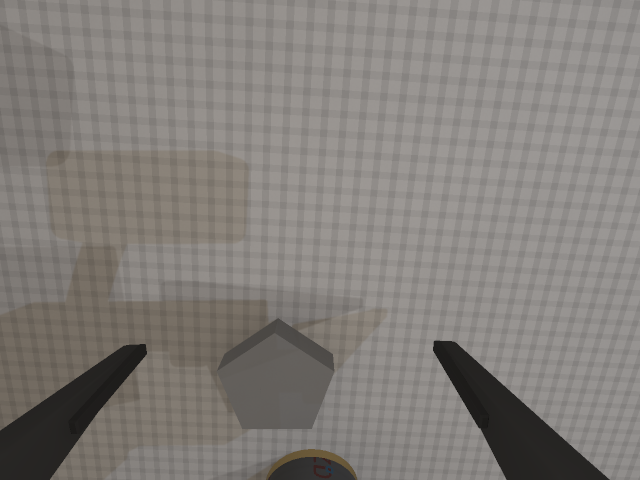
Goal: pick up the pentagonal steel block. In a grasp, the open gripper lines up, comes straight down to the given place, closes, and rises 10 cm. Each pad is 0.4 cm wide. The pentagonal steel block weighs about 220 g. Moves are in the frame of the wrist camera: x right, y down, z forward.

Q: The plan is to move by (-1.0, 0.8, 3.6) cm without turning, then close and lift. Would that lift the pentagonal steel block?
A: No.

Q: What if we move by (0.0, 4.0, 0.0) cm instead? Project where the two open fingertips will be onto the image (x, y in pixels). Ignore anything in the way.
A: (147, 459) and (432, 455)

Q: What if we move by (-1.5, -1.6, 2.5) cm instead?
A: (141, 293) and (379, 291)
